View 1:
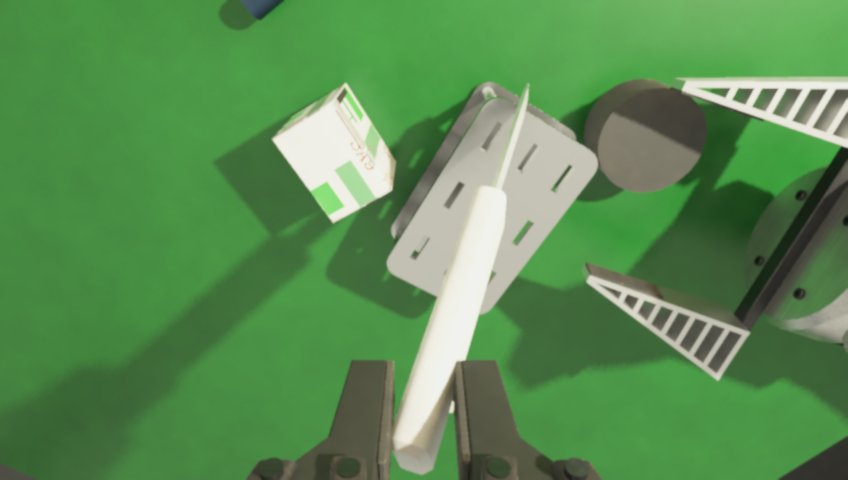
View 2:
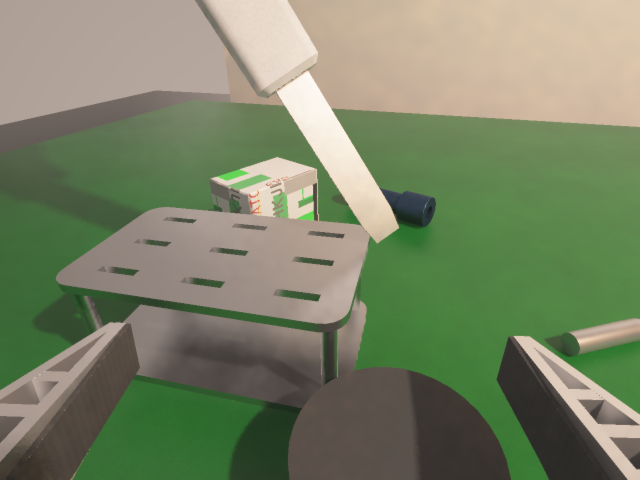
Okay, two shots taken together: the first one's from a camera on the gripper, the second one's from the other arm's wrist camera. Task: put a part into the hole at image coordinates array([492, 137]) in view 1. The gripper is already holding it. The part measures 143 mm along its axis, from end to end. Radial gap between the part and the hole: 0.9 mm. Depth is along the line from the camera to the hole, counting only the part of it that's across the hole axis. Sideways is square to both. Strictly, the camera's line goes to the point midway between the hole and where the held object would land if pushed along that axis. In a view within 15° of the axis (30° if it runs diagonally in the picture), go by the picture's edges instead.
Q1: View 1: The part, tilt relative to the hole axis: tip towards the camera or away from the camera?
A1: Towards

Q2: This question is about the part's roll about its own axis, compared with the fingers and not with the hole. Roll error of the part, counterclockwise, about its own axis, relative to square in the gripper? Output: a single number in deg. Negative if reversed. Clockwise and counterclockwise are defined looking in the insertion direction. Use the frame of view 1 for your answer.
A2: 5

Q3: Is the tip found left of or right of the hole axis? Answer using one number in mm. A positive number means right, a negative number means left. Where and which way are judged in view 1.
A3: 20.7

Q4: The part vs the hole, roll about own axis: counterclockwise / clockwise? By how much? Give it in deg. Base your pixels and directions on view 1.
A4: 30 degrees counterclockwise

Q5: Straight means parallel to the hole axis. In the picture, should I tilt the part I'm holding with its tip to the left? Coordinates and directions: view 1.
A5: Yes

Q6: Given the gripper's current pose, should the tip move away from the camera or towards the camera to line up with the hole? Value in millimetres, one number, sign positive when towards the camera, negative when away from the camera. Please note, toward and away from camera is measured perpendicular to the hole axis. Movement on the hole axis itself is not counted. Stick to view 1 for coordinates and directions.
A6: -8.4

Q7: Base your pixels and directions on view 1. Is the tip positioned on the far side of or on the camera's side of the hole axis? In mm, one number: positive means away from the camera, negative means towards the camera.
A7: -8.4

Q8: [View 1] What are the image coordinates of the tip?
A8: [527, 92]

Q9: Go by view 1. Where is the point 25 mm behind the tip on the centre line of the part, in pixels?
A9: [513, 135]

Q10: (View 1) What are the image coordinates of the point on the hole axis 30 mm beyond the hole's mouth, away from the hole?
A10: [501, 160]

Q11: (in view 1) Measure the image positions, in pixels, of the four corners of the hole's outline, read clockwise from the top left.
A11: [497, 121], [504, 125], [486, 152], [479, 148]

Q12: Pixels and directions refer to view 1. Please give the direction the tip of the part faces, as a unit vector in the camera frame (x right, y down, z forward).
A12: [0.31, -0.78, 0.54]

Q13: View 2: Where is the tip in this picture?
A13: [387, 235]

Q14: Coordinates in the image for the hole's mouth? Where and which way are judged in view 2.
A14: [325, 234]

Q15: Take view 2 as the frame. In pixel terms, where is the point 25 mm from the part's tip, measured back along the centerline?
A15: [349, 174]

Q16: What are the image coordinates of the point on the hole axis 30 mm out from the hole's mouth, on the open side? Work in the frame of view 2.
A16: [324, 153]

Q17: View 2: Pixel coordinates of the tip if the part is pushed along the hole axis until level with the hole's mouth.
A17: [387, 242]

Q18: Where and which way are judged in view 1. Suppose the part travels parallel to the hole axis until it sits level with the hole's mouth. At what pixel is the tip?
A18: [525, 91]

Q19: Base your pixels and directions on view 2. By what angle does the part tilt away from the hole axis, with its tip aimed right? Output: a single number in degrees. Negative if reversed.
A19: 33

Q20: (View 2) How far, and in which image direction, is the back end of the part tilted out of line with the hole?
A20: 33° to the left

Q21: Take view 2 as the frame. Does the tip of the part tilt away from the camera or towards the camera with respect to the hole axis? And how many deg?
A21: 8 degrees towards

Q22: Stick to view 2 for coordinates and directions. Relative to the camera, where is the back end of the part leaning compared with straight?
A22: Away from the camera

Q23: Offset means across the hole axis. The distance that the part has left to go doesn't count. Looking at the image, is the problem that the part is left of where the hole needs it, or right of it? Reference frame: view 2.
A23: It's right of it.

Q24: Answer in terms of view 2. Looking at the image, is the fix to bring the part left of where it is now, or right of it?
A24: The fix is to bring it left.
